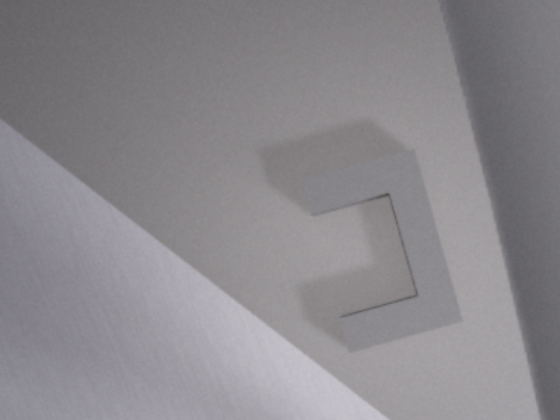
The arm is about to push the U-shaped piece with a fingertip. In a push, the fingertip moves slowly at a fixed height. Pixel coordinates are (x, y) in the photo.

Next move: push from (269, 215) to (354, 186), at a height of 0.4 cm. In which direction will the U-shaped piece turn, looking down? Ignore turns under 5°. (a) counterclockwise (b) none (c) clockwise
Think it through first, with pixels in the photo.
In the photo, it goes mostly right.
The center of mass is at (393, 247).
The push's line passes above the center of mass.
Pushing right, above the center of mass, turns it clockwise.
Answer: c
